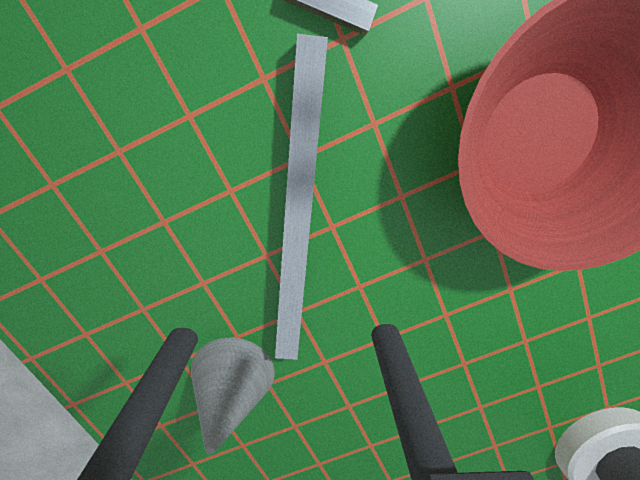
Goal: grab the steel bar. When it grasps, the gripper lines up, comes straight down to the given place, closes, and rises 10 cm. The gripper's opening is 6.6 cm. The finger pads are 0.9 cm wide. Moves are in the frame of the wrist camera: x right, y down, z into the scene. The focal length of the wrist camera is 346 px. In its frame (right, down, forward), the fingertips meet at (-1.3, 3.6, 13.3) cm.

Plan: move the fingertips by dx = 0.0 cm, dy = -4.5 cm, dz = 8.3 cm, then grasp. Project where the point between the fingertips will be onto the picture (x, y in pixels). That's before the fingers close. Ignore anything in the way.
(298, 226)

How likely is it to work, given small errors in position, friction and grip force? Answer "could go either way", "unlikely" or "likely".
unlikely
